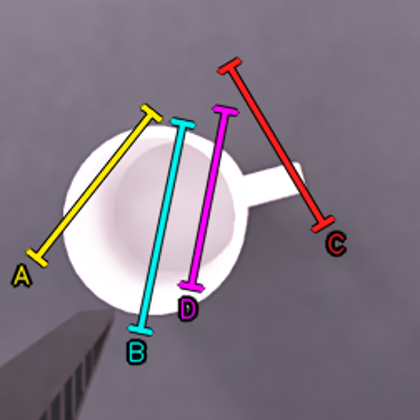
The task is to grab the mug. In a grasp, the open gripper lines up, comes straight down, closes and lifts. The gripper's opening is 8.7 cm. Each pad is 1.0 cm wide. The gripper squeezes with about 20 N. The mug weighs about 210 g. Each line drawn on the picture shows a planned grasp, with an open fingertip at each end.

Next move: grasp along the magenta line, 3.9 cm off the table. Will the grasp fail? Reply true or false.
true
